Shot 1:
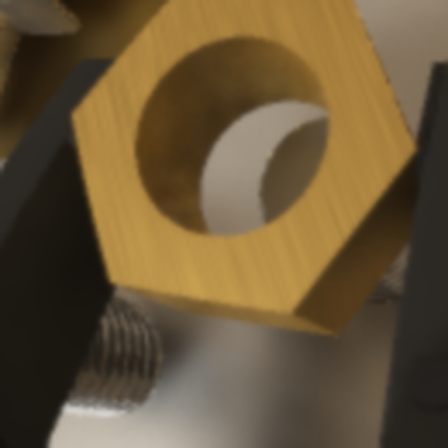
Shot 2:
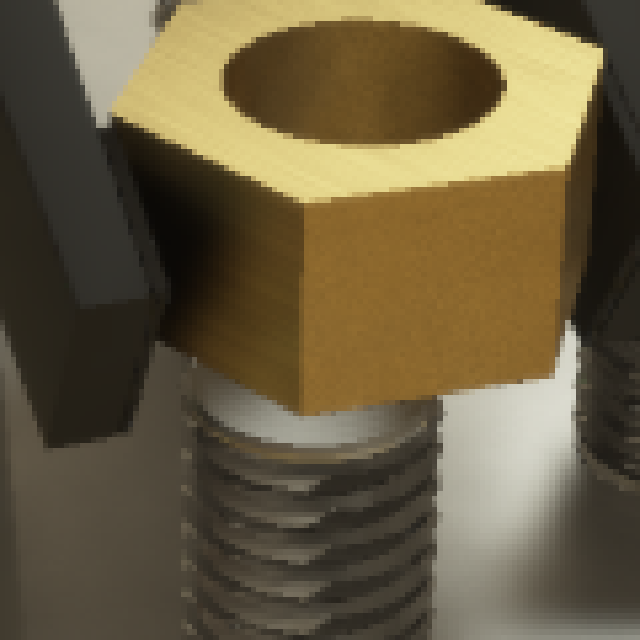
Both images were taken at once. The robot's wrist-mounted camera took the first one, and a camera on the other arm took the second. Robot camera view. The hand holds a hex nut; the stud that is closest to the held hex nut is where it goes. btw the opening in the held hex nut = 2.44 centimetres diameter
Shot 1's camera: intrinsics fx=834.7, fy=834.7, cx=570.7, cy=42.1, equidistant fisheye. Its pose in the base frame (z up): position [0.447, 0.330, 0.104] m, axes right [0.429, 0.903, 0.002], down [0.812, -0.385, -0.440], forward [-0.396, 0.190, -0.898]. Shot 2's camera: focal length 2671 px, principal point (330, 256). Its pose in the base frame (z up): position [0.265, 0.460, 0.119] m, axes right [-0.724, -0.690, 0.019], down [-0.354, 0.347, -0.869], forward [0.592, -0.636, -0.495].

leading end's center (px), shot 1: (282, 185)
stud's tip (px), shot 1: (332, 186)
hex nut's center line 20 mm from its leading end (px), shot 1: (229, 133)
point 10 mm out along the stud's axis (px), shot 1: (312, 165)
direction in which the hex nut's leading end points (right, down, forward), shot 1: [-0.01, 0.44, 0.90]
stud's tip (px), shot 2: (312, 377)
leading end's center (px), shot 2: (358, 285)
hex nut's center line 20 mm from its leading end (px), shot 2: (363, 84)
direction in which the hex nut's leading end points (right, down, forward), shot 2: [-0.02, 0.87, 0.50]
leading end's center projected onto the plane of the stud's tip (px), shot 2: (356, 355)
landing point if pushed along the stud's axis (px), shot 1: (298, 199)
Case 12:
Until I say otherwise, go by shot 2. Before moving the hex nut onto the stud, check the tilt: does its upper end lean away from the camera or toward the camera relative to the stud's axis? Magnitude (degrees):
0°
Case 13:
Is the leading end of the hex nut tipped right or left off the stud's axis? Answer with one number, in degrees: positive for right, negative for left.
0
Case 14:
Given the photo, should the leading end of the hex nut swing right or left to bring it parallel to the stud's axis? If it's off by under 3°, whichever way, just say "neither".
neither
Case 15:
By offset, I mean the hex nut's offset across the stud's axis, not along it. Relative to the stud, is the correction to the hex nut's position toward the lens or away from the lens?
Toward the lens
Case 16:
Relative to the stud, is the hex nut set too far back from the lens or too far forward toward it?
Too far back from the lens, 3.8 mm.
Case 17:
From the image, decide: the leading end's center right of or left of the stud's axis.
right
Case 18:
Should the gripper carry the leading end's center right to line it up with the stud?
no
